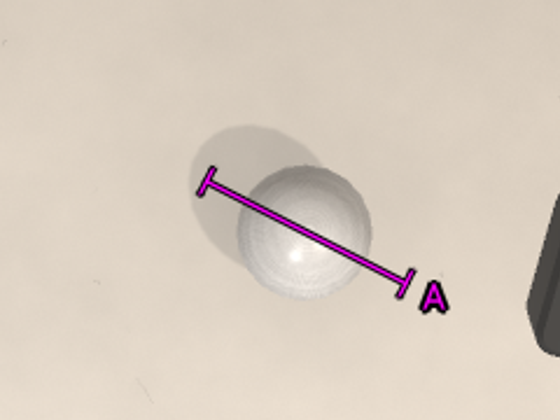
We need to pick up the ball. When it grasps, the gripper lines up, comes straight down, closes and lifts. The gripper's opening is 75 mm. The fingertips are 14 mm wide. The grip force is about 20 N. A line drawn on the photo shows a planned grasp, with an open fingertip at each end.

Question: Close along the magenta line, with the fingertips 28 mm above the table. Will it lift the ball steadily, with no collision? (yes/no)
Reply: yes
